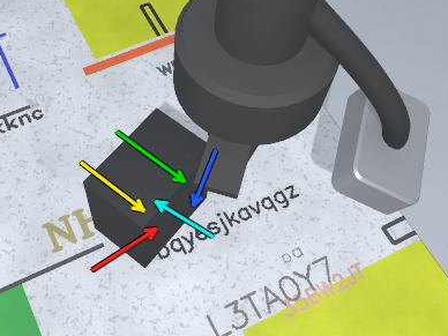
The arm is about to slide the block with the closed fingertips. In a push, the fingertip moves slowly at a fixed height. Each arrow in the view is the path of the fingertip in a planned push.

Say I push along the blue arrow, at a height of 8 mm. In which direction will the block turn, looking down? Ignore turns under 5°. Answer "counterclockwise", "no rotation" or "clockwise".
clockwise
